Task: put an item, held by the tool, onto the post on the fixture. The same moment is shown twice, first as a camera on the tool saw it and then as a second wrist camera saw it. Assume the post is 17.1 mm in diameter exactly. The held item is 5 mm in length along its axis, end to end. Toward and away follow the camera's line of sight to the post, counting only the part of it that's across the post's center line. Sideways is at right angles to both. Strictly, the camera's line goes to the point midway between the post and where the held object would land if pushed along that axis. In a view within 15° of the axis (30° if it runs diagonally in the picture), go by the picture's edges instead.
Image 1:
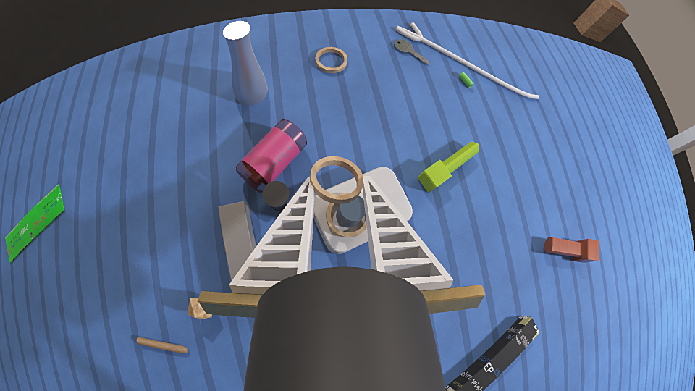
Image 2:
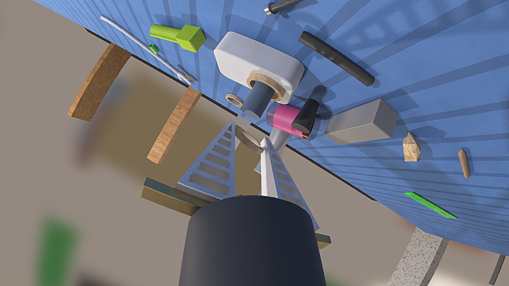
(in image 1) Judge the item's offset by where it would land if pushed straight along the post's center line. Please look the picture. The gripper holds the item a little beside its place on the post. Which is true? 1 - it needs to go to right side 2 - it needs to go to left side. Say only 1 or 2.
1
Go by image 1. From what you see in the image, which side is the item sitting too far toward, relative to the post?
The left
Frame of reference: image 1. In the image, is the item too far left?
Yes
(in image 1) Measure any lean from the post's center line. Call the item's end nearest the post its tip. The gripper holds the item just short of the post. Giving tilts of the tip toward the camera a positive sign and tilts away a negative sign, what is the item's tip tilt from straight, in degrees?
+20°
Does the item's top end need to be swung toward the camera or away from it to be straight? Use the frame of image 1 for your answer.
The top end needs to be swung toward the camera.
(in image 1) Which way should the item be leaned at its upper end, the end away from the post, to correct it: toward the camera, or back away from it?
Toward the camera
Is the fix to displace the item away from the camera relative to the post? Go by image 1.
No
